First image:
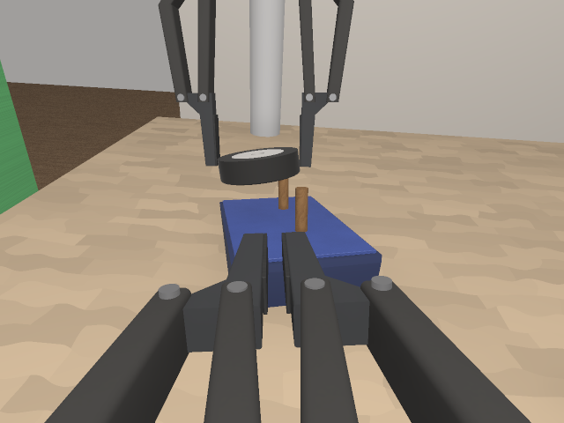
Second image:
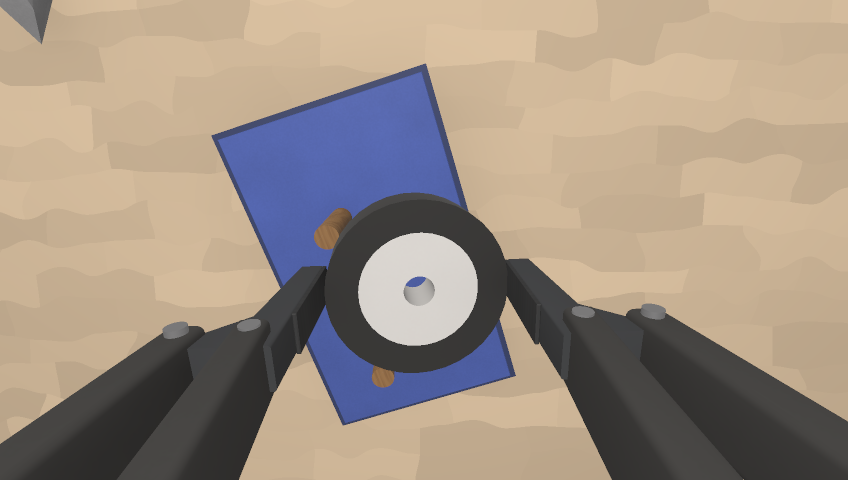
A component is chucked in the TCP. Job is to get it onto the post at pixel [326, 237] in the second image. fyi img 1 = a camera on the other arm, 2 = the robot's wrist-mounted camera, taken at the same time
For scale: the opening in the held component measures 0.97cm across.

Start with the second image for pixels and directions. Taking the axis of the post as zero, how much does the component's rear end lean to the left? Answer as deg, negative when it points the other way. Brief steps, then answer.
Leading end at (413, 274)
10 mm back along its center line: (416, 284)
If it were straight, that would be at (413, 285)
The difference has a component of 3.0 px to the right
At about 3.07 px/mm, that's 3.0 / 3.07 = 1.0 mm
Its rear end leans asin(1.0 / 10) = 6° that way, so its leading end points to the left
Final answer: -6

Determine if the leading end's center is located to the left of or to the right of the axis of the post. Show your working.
Leading end at (413, 274), post at (326, 237)
Gap along the axis ≈ 5.7 mm
Pushed straight on, it lands at (413, 268)
Its miss has a component of 91.8 px to the right
Scale that way ≈ 2.83 px/mm
Offset = 91.8 / 2.83 = 32.4 mm
Final answer: Right

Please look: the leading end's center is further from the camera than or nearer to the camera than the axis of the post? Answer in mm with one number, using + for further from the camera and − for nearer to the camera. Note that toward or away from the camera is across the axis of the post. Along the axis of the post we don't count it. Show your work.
The second image: leading end at (413, 274), post at (326, 237)
The first image: leading end at (260, 175), post at (301, 188)
Let g be the gap along the axis, d the offset away from the second image's camera, and s the offset to the right in the second image
s ≈ 32.4 mm
In the second image it looks -7.2 mm out along the axis: 0.34 g + 0.89 d - 0.32 s = -7.2
In the first image it looks 8.4 mm out along the axis: 0.98 g + 0.2 d + 0.08 s = 8.4
Solving: g = 5.6 mm, d = 1.4 mm
Final answer: 1.4

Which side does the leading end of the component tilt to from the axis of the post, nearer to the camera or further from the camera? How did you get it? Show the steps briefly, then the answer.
Leading end at (413, 274)
10 mm back along its center line: (416, 284)
If it were straight, that would be at (413, 285)
The difference has a component of 1.7 px nearer to the camera
At about 2.91 px/mm, that's 1.7 / 2.91 = 0.6 mm
Its rear end leans asin(0.6 / 10) = 3° that way, so its leading end points further from the camera
Final answer: Further
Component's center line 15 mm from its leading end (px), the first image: (257, 155)
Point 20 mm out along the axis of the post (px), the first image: (302, 158)
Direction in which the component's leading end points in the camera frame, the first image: [0.11, 0.95, 0.29]
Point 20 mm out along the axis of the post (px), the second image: (312, 255)
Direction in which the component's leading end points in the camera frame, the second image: [-0.14, -0.25, 0.96]
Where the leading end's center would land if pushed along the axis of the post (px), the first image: (260, 183)

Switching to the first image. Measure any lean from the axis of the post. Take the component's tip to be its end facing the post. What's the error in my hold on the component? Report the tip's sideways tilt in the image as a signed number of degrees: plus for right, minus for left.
7°

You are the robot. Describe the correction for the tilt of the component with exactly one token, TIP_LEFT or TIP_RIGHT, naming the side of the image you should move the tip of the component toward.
TIP_LEFT
